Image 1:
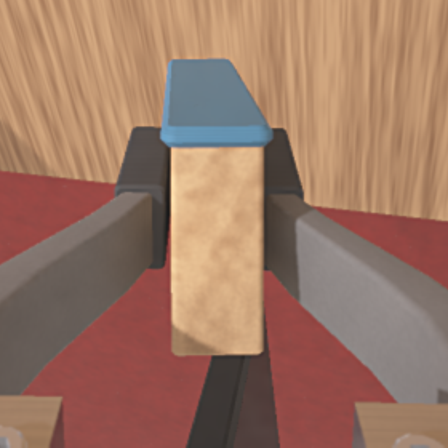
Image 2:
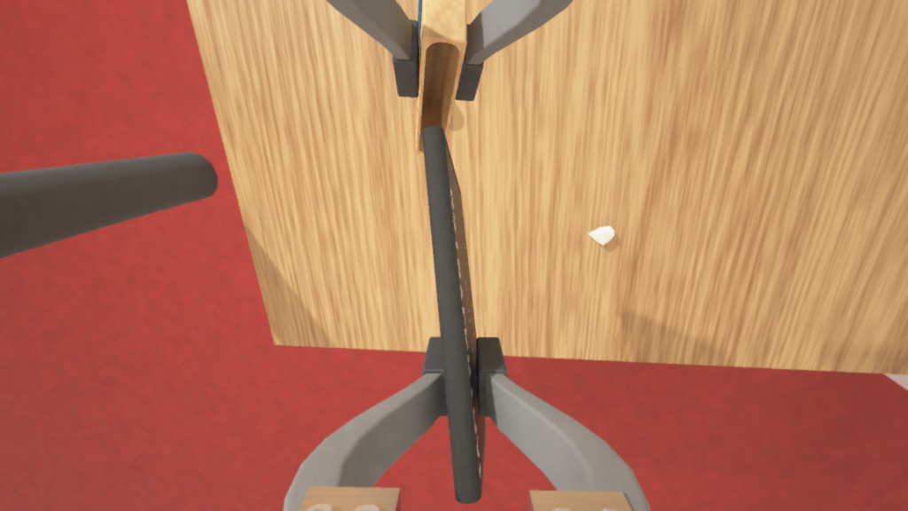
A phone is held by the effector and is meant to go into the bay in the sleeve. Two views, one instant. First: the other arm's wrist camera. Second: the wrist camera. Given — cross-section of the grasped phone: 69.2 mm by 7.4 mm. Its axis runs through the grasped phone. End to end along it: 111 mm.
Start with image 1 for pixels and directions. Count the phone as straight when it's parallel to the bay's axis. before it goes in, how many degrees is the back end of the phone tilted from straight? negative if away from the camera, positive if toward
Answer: -3°
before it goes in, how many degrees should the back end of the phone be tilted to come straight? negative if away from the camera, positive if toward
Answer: +3°
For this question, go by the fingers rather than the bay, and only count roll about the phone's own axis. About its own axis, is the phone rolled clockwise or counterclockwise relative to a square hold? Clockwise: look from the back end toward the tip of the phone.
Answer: counterclockwise
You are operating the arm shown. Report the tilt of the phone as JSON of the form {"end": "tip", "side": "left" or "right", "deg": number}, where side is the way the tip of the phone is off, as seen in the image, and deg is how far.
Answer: {"end": "tip", "side": "left", "deg": 6}
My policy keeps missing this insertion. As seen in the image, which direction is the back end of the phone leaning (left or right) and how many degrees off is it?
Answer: Right, 6 degrees
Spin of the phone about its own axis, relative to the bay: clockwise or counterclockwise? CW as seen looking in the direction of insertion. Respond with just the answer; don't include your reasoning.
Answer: counterclockwise
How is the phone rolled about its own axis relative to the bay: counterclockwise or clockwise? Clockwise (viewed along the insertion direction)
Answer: counterclockwise
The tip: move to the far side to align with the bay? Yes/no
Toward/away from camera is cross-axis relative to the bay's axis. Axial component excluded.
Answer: no
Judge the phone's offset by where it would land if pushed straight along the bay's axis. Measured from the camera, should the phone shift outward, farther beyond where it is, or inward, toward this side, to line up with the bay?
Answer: Inward
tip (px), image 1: x=228, y=351
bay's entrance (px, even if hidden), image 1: x=207, y=251
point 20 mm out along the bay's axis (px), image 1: x=207, y=344
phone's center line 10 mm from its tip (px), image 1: x=233, y=395
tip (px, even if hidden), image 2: x=445, y=167
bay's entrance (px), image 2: x=435, y=111
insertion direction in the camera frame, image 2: [0.01, -0.98, 0.22]
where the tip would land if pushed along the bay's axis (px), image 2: x=445, y=116
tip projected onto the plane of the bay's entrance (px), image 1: x=228, y=245
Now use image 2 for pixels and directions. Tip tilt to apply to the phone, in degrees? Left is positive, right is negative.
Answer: -6°
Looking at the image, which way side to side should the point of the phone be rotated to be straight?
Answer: Right
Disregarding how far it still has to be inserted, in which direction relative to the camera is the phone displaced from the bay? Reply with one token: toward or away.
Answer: away
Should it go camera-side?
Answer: Yes.
